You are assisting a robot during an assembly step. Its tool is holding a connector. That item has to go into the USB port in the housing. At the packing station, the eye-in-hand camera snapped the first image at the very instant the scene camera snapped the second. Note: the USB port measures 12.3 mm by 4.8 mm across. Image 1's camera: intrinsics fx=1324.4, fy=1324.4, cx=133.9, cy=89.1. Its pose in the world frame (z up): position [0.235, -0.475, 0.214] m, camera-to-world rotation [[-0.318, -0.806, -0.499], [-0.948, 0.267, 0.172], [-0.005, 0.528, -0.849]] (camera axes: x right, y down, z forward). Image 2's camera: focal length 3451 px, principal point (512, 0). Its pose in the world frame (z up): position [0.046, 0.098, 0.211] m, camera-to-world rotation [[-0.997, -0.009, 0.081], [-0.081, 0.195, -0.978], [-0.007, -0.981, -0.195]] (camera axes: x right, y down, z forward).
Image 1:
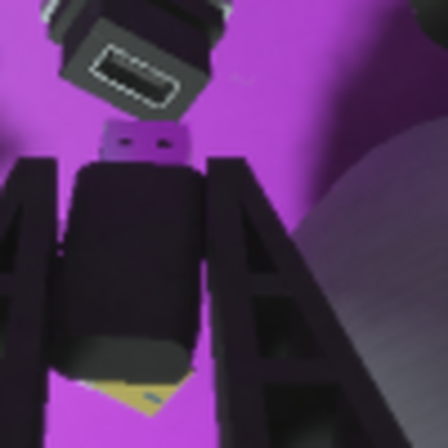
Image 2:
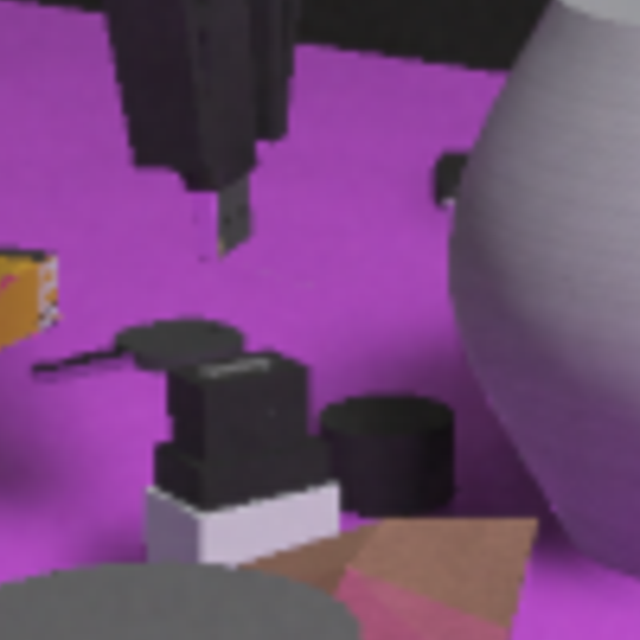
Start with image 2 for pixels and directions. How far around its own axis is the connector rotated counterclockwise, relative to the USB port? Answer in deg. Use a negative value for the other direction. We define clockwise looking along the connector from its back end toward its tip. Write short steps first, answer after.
Across its tip, its midline runs from (212, 246) to (237, 248)
Matched to the USB port, that would run from (217, 244) to (231, 250)
So it's rolled about 32° counterclockwise
So: +32

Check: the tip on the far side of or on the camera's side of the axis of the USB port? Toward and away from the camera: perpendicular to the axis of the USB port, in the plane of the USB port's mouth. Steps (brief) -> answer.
Image 2: tip at (224, 247), USB port at (238, 367)
Image 1: tip at (148, 133), USB port at (135, 77)
Let g be the gap along the axis, d the offset away from image 2's camera, and s the offset to the right in image 2
s ≈ -1.8 mm
In image 2 it looks 19.7 mm out along the axis: 0.96 g + 0.3 d = 19.7
In image 1 it looks 1.8 mm across the axis (right is positive): 0.88 d + 0.48 s = 1.8
Solving: g = 19.6 mm, d = 3.0 mm
So: far side

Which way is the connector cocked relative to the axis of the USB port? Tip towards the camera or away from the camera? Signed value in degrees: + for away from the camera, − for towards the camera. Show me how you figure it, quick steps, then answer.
If it were straight, the connector would be seen about 75° from end-on
It's seen about 71° from end-on
Its back end leans 75 - 71 = 4° towards the camera, so its tip points away from the camera
So: +4
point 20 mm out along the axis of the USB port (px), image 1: (135, 152)
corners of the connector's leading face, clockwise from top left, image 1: (104, 118), (191, 121), (191, 149), (105, 145)
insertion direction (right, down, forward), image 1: [0.01, -0.53, 0.85]
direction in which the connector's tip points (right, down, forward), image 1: [0.08, -0.52, 0.85]
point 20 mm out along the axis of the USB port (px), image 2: (235, 250)
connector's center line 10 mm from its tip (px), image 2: (221, 189)
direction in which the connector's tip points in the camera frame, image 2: [0.04, 0.97, 0.26]
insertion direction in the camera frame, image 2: [0.01, 0.98, 0.19]
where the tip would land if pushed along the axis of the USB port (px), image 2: (227, 362)
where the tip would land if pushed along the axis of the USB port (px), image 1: (147, 61)
